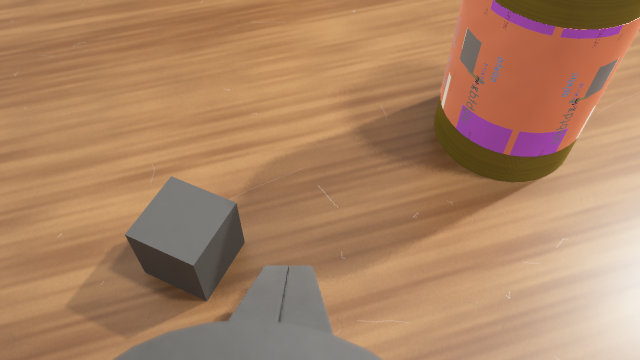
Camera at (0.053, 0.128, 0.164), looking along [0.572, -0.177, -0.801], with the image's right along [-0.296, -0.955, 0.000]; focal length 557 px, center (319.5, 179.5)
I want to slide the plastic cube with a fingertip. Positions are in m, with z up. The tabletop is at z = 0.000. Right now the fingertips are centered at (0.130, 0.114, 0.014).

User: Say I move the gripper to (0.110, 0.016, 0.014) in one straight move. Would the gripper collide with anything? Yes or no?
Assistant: No

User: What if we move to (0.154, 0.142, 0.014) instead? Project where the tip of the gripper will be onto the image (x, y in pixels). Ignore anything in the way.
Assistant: (182, 228)

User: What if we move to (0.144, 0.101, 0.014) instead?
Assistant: (316, 221)

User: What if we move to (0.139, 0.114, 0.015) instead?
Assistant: (283, 243)
